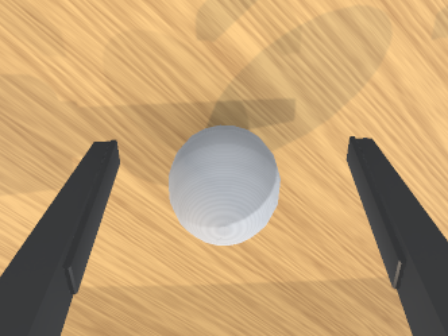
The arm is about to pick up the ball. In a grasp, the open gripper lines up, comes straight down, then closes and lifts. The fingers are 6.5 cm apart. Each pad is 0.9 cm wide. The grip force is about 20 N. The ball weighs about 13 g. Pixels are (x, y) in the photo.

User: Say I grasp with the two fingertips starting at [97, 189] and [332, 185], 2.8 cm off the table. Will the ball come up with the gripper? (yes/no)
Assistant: no
